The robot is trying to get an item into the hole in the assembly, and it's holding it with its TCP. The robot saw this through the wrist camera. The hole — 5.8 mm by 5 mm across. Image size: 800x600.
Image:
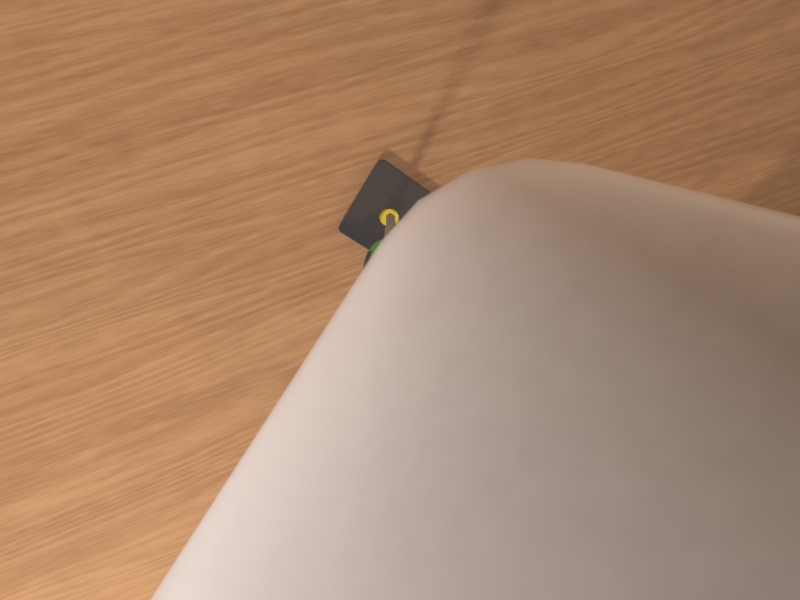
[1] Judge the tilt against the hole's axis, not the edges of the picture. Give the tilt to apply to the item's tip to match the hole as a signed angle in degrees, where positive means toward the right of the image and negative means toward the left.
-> -14°
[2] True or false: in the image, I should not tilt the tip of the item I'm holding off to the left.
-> False
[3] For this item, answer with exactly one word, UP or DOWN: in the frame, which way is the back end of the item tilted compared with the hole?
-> DOWN
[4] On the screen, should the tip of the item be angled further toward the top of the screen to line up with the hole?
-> No
